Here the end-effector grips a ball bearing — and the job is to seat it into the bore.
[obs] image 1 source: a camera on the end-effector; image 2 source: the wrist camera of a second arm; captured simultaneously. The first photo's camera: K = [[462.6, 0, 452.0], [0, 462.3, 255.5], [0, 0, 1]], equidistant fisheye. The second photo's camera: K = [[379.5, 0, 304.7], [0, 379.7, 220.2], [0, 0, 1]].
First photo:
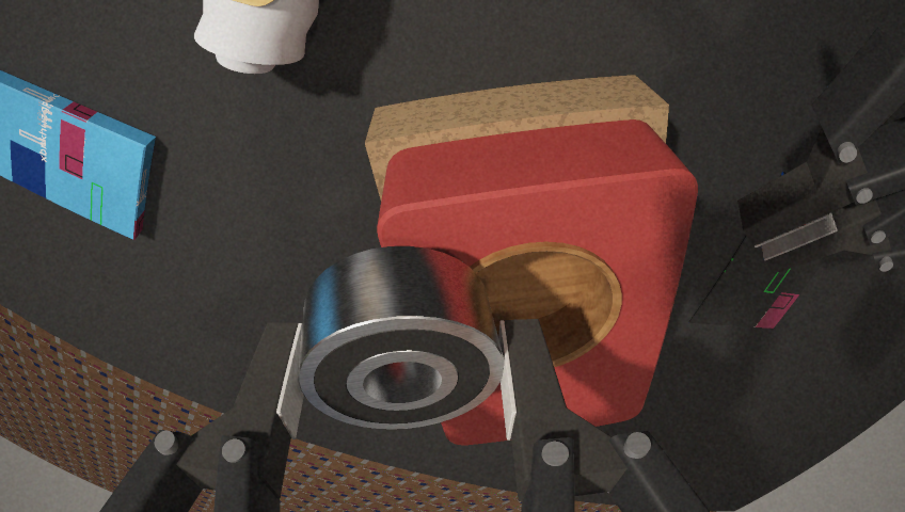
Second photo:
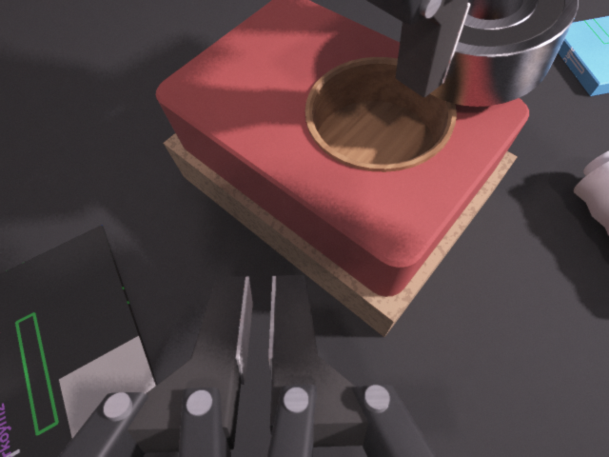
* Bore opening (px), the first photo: (532, 319)
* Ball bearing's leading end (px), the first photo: (396, 315)
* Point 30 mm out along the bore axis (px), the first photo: (553, 420)
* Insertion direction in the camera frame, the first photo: [-0.04, -0.64, 0.77]
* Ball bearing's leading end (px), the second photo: (476, 54)
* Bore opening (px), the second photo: (379, 107)
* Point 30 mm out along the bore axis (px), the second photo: (392, 19)
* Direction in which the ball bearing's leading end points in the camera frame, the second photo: [0.18, 0.43, 0.88]
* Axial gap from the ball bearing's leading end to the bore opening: 6 mm
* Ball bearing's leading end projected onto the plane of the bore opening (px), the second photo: (470, 69)
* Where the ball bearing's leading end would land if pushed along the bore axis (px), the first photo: (397, 297)
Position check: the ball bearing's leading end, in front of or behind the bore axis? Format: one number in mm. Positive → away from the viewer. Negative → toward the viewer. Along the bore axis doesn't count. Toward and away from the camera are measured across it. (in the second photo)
24
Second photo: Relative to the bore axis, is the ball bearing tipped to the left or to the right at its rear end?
Left
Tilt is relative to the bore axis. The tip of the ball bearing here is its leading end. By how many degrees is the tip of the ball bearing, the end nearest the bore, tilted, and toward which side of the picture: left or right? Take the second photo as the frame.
6° to the right
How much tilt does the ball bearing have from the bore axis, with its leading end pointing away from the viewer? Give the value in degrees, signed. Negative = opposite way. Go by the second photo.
4
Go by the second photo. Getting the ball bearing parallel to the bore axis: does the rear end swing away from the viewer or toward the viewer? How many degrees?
4° away
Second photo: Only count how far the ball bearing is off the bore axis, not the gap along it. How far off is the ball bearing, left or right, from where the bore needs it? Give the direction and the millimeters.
25 mm right
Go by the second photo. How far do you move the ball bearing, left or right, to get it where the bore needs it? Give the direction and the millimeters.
25 mm left
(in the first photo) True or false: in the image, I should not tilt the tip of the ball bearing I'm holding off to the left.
True
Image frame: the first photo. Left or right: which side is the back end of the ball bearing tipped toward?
Right
